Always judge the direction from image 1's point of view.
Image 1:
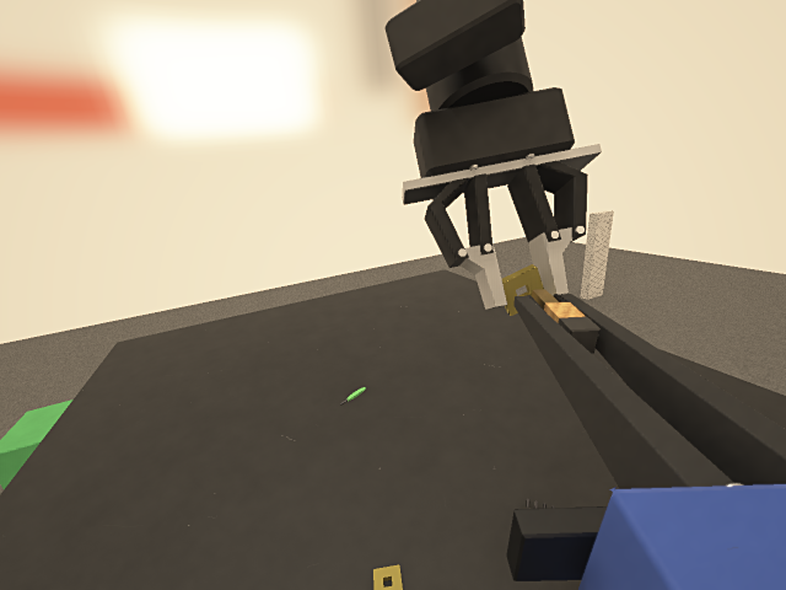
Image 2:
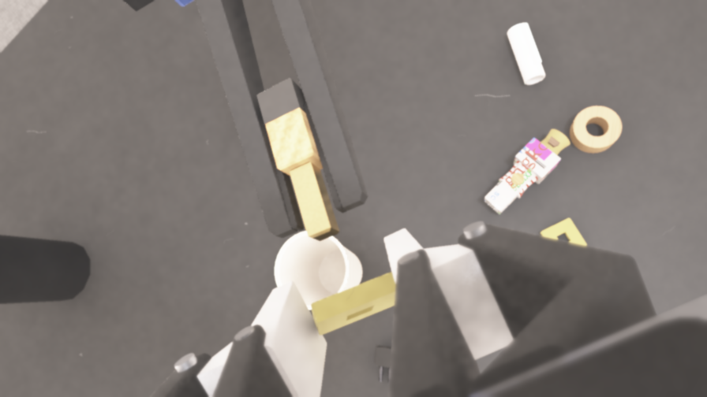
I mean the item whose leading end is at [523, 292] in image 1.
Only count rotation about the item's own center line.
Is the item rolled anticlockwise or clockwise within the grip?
Anticlockwise
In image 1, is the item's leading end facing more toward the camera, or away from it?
Toward
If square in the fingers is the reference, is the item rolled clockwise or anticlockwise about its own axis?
Anticlockwise
